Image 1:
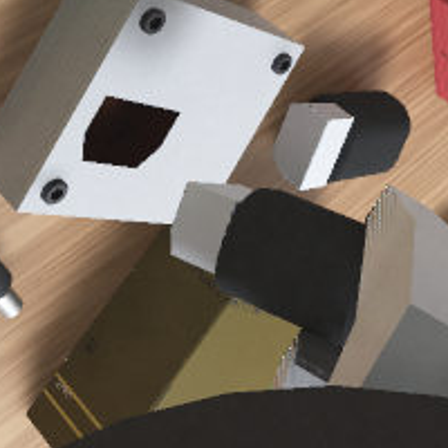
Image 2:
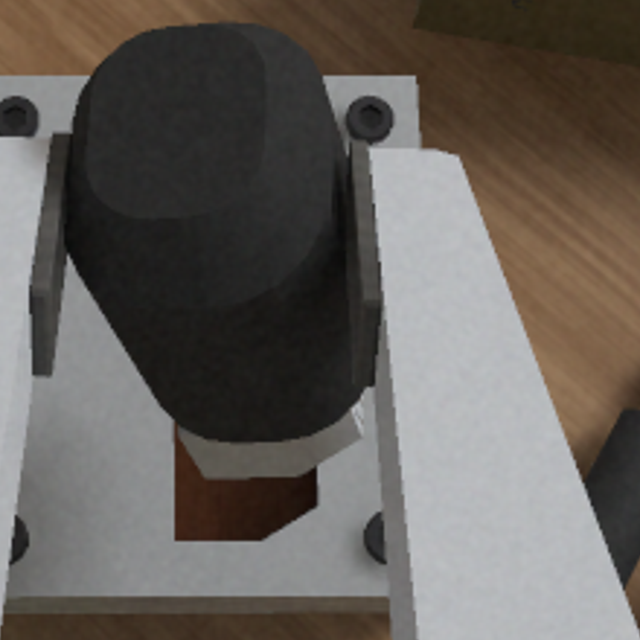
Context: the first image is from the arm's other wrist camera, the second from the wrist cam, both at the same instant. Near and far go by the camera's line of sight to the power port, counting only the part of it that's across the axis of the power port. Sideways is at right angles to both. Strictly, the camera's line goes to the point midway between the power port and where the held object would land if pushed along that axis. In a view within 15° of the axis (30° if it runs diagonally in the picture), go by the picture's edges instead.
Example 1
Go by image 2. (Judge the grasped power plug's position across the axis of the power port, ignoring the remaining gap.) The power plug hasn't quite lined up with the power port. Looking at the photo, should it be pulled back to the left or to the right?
It should be pulled back to the left.
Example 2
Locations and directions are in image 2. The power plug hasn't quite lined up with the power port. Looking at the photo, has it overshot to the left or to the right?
It has overshot to the right.
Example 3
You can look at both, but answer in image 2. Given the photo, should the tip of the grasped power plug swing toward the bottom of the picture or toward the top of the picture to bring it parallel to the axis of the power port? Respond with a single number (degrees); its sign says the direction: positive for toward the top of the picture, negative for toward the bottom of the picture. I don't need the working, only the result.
+11
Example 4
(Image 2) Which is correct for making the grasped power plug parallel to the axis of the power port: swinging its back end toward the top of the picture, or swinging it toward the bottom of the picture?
down
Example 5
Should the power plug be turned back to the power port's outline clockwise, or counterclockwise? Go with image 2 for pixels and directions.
counterclockwise
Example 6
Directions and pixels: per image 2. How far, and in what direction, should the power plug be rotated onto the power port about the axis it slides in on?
2 degrees counterclockwise
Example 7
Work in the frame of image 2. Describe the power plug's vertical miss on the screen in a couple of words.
Too far up
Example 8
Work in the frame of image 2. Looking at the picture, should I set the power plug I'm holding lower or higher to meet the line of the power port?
lower
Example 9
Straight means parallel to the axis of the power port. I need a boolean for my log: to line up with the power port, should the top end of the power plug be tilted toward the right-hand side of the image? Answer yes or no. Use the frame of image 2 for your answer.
yes
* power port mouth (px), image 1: [127, 134]
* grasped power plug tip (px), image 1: [202, 217]
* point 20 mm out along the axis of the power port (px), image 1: [186, 188]
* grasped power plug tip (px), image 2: [286, 361]
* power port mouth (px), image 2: [244, 428]
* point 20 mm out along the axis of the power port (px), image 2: [253, 388]
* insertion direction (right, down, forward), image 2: [-0.01, 0.40, 0.92]
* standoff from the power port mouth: 25.7 mm
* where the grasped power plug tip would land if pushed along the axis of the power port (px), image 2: [270, 415]
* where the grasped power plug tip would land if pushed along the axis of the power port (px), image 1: [125, 146]
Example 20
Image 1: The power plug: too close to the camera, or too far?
Too far
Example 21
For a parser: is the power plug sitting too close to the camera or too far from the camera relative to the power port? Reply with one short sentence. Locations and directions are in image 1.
It is too far from the camera.
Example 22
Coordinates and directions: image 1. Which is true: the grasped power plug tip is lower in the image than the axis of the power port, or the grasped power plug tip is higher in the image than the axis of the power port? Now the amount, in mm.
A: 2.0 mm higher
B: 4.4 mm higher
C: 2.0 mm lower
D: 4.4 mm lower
C
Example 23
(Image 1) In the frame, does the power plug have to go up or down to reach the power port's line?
It has to go up in the frame.
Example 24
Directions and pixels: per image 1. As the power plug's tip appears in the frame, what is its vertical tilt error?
Tip tilted down
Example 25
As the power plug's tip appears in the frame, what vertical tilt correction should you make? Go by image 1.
Tip tilted up
